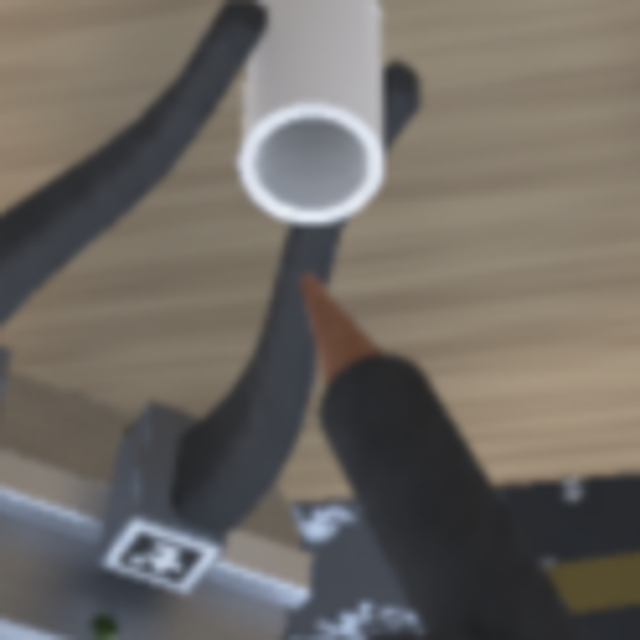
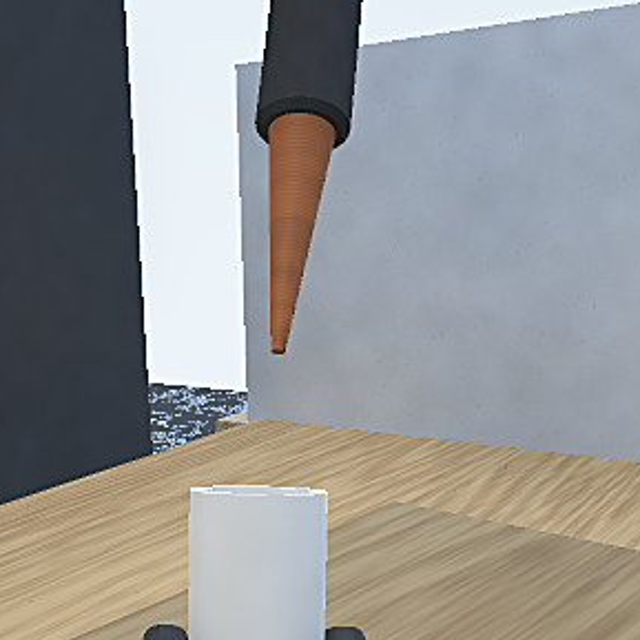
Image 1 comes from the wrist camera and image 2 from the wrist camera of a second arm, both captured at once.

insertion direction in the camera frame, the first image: [-0.12, -0.64, 0.76]
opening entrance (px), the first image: (311, 164)
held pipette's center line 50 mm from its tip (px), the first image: (425, 495)
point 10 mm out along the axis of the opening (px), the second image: (260, 411)
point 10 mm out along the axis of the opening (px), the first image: (310, 213)
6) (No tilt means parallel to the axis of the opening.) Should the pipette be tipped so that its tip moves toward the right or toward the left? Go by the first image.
Its tip should move toward the right.
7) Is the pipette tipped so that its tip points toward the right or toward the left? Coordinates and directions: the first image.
Its tip points toward the left.
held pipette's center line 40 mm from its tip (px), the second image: (308, 70)
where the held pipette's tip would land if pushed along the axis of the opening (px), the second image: (275, 492)
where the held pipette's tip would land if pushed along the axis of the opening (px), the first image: (309, 194)
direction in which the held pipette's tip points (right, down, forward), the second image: [-0.12, 0.96, -0.25]
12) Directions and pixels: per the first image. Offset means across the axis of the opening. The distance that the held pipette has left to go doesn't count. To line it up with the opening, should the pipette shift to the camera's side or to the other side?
the camera's side
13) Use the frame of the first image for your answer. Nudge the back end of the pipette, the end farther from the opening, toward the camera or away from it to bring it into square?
Away from it
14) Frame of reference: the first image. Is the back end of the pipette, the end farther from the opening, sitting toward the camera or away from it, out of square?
Toward the camera
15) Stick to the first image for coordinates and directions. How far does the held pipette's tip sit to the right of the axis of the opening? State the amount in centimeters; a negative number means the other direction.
-0.02
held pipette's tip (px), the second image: (277, 351)
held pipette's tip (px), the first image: (307, 281)
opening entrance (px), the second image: (258, 490)
